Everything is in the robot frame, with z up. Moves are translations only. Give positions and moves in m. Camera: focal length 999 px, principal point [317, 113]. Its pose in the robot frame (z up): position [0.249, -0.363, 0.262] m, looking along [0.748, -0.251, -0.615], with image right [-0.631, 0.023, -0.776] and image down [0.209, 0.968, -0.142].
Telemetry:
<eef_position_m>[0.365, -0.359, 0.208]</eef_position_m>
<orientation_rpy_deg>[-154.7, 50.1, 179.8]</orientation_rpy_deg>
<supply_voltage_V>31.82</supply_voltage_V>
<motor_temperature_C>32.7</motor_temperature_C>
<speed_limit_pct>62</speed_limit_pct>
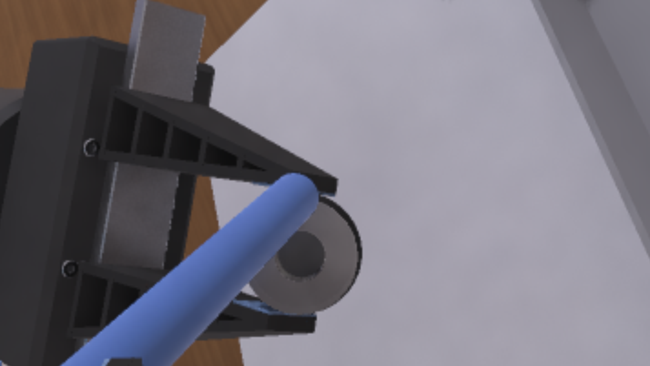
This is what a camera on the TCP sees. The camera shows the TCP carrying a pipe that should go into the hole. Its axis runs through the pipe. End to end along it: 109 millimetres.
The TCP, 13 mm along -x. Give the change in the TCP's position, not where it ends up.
[-0.013, 0.000, 0.000]

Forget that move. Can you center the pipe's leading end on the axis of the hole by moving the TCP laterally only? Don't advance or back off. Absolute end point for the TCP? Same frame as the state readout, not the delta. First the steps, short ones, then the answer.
Now at [0.365, -0.359, 0.208]
Move by [0.001, 0.012, -0.002]
x: 0.365 + 0.001 = 0.366
y: -0.359 + 0.012 = -0.347
z: 0.208 - 0.002 = 0.206
Answer: [0.366, -0.347, 0.206]
